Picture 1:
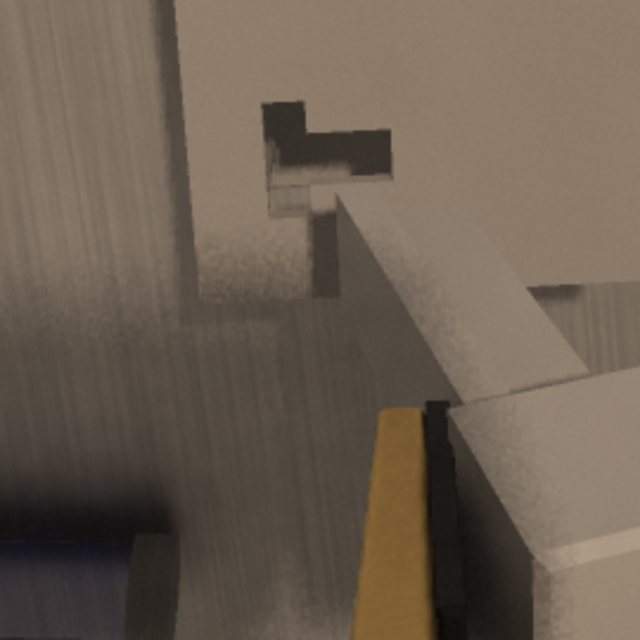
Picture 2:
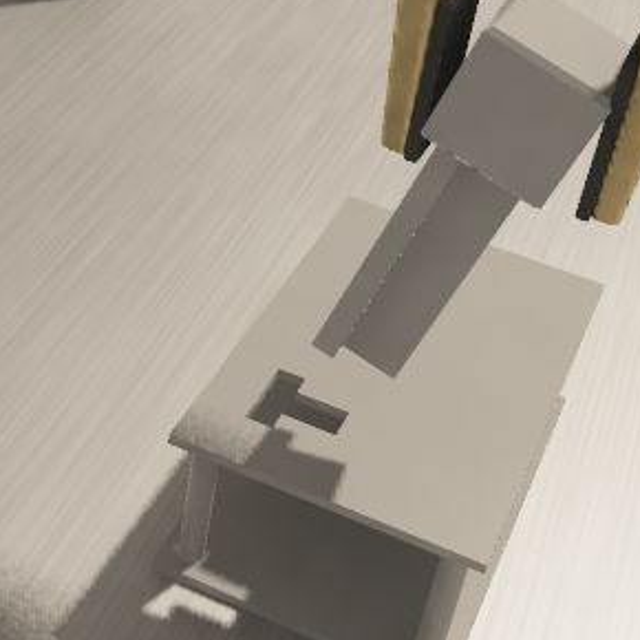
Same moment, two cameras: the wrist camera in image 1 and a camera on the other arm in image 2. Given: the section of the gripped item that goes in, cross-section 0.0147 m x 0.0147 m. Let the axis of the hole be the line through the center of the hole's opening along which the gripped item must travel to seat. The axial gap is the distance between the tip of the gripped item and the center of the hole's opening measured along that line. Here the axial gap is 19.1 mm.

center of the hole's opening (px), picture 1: (328, 158)
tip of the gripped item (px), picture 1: (400, 238)
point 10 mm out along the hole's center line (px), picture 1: (326, 196)
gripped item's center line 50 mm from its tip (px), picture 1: (575, 507)
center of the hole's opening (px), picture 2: (302, 407)
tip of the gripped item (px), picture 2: (363, 345)
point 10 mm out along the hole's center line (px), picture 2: (311, 365)
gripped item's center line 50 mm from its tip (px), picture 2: (507, 128)
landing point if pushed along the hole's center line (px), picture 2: (344, 428)
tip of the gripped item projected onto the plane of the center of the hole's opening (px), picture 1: (397, 162)
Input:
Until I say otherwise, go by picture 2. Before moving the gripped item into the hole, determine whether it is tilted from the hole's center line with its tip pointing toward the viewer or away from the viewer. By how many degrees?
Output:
away, 3°
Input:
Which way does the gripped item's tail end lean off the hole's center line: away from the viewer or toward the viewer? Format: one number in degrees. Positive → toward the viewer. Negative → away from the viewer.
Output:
+3
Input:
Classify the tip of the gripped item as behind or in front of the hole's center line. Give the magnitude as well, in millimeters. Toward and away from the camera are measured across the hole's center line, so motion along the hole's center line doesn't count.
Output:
in front, 3.0 mm
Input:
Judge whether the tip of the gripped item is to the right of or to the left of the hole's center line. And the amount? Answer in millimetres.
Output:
right, 8.1 mm
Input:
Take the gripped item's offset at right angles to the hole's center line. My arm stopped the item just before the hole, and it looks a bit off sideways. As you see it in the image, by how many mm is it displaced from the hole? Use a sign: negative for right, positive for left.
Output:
-8.1 mm
